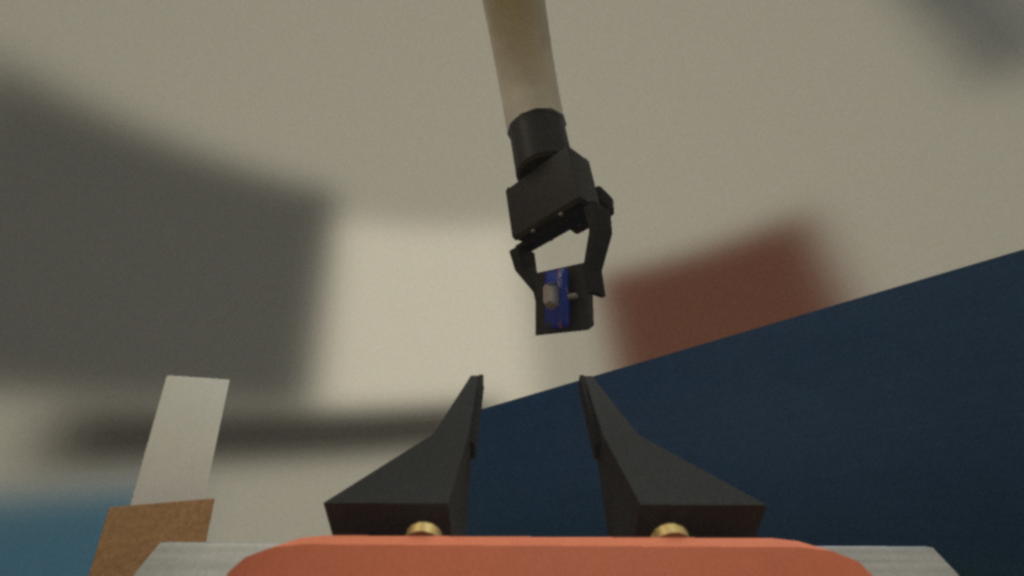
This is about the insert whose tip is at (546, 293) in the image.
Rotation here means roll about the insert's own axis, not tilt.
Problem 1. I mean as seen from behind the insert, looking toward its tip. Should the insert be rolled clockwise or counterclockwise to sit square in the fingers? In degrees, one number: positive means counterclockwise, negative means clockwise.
-11
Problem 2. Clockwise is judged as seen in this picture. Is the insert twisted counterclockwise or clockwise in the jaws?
clockwise
